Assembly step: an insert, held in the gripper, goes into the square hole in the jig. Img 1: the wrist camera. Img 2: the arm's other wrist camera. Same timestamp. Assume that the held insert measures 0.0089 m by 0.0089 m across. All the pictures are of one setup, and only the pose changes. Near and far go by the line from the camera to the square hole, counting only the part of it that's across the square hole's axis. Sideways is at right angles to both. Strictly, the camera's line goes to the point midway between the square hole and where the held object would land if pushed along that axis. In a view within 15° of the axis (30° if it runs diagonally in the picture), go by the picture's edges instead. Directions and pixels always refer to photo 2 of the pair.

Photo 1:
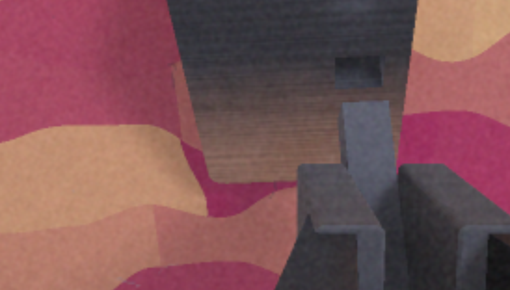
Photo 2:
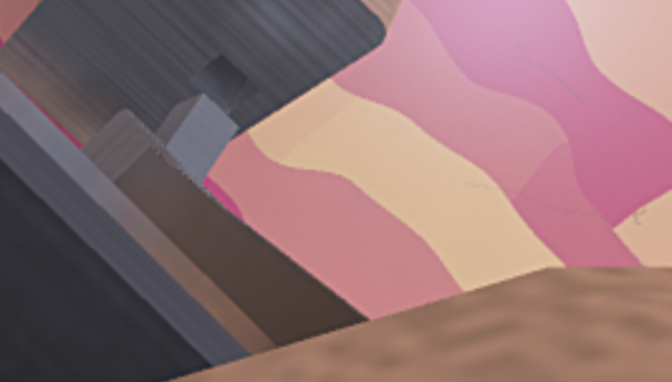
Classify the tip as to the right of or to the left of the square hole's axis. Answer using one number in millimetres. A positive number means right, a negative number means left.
0.2

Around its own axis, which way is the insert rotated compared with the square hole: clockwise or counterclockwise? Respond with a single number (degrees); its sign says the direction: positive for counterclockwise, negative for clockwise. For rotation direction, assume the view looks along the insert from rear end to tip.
-5

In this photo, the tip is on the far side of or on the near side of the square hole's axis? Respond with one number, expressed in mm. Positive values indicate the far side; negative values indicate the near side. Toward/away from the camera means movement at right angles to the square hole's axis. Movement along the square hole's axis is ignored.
-2.0
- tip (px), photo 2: (206, 115)
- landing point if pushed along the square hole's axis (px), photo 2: (228, 78)

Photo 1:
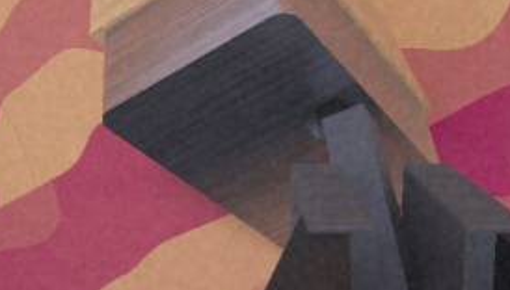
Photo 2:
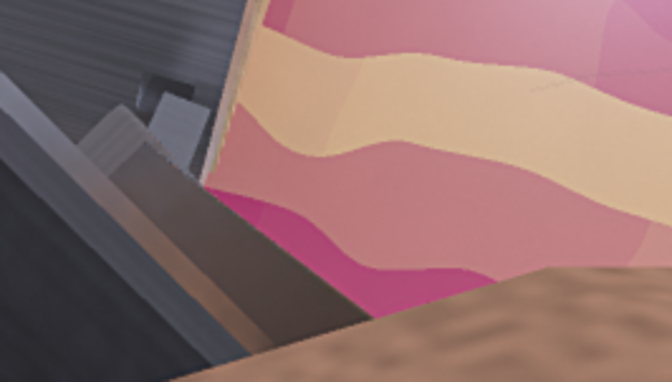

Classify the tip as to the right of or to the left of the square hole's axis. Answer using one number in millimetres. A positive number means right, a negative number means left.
4.2

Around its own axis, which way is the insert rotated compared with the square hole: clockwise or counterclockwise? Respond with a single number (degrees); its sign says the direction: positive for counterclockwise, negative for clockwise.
-6

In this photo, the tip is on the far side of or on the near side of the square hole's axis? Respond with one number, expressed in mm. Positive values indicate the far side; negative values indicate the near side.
0.1
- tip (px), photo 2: (181, 117)
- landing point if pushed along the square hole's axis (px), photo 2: (185, 106)

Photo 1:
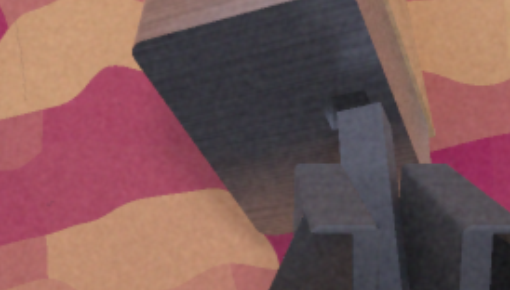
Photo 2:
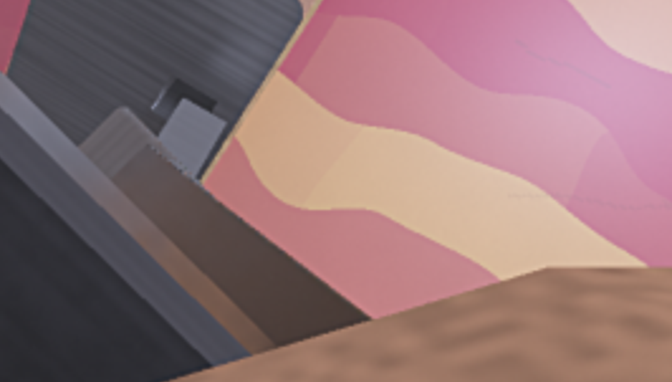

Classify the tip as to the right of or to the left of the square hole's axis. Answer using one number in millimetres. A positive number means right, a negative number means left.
3.9

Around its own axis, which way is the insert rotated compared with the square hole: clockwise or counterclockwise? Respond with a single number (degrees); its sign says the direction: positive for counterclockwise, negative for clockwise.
-1

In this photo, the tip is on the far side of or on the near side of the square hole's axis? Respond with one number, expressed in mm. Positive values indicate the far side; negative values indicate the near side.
-2.2
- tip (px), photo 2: (195, 124)
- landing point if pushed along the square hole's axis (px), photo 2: (205, 110)
